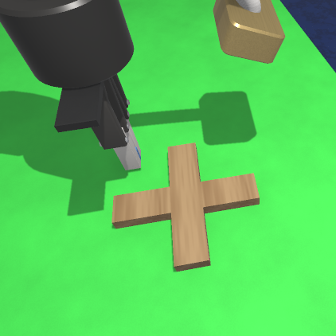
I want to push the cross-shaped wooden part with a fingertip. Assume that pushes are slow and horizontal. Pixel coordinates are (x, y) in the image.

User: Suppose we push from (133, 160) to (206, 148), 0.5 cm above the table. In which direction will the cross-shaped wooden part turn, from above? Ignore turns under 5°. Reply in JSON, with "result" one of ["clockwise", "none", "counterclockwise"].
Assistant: {"result": "clockwise"}

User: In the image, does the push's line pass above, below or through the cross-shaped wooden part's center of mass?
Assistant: Above it

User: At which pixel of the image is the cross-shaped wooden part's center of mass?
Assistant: (187, 200)

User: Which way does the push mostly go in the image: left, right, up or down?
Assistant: right
